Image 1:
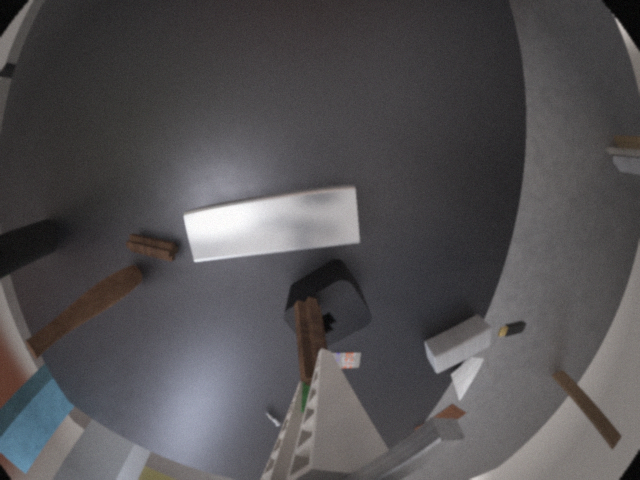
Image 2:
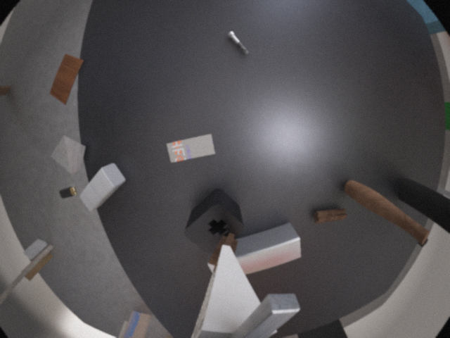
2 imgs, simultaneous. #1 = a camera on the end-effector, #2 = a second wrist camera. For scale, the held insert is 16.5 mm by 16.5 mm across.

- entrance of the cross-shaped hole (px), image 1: (321, 323)
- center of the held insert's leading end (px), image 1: (307, 305)
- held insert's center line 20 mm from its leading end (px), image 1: (310, 330)
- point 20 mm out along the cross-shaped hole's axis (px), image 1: (321, 340)
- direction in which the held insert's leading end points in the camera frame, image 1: [-0.12, -0.60, 0.79]
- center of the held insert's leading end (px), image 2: (229, 240)
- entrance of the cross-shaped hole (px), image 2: (217, 228)
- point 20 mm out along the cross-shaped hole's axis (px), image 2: (217, 240)
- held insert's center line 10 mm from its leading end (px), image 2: (228, 244)
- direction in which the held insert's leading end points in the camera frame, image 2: [0.18, 0.04, 0.98]
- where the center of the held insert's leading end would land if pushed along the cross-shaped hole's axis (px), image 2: (229, 238)
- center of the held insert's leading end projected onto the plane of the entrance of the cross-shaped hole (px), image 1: (307, 303)
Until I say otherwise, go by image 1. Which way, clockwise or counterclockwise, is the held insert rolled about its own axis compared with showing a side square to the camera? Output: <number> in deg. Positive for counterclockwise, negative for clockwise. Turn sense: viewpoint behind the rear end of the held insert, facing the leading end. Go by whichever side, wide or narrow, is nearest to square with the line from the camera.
-30
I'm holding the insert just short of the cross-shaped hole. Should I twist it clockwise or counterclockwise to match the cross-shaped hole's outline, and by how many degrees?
Clockwise, 31 degrees.
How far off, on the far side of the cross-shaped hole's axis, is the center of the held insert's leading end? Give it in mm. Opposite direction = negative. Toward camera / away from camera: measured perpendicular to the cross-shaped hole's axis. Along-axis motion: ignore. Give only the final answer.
-16
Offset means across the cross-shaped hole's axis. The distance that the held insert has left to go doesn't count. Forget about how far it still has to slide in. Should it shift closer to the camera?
No
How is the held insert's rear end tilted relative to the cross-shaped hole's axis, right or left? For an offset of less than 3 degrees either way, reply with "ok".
right
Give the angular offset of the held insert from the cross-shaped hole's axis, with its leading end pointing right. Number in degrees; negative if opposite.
-7
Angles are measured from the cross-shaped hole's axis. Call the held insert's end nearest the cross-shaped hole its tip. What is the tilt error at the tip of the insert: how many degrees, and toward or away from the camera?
21° toward the camera
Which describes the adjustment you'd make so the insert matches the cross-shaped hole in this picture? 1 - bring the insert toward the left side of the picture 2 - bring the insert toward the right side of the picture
2
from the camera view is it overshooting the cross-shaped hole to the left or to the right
to the left
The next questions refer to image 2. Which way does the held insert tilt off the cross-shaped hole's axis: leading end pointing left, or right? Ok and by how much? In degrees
10 degrees right
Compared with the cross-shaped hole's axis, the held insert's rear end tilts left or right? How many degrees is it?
10 degrees left
